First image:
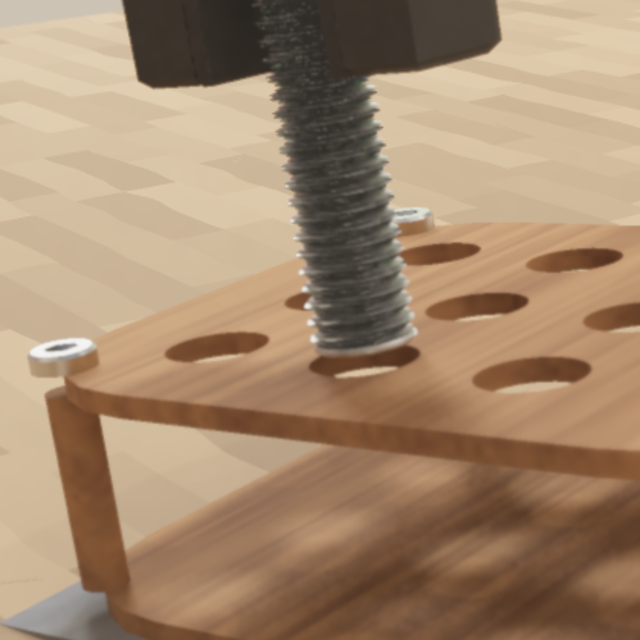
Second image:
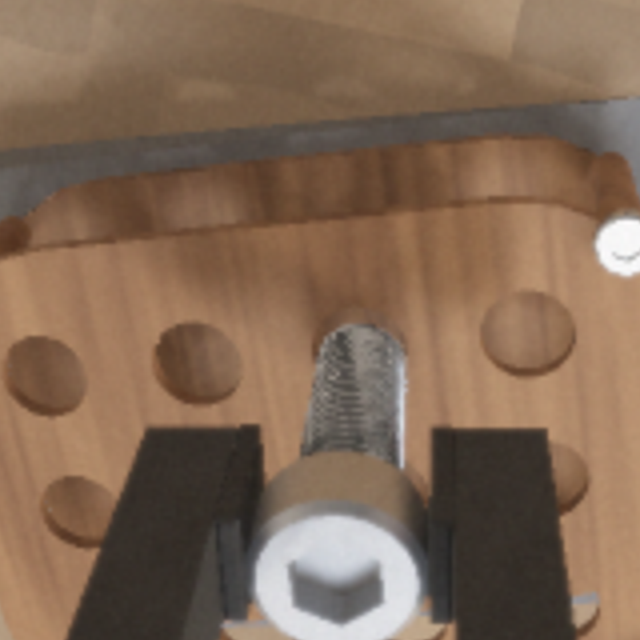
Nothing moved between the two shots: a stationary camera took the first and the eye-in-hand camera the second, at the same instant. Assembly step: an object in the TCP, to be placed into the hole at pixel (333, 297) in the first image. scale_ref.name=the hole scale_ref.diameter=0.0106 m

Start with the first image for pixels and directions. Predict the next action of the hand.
Shift the object 3 mm to the left and 25 mm away from the viewer. Then guide it straight in.
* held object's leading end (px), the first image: (365, 344)
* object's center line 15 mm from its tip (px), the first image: (338, 186)
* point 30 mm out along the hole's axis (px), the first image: (293, 9)
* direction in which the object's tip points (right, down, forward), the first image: [0.15, 0.94, 0.31]
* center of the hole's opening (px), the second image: (543, 480)
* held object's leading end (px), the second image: (361, 361)
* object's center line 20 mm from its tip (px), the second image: (351, 452)
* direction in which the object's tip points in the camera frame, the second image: [0.00, -0.36, 0.93]
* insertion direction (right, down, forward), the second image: [0.05, -0.36, 0.93]
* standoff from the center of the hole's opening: 1 mm
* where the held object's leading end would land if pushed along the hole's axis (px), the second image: (362, 356)
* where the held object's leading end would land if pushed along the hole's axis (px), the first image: (367, 357)

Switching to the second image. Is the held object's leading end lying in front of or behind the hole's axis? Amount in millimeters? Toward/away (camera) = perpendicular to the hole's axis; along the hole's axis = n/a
14 mm in front
